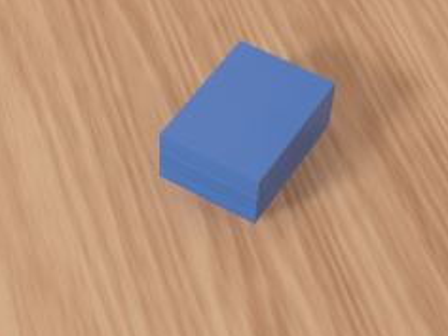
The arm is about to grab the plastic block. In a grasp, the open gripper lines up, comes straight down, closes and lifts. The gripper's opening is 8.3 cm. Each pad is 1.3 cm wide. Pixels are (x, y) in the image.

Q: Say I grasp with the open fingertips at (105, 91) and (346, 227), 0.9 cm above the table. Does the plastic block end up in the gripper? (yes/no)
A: yes
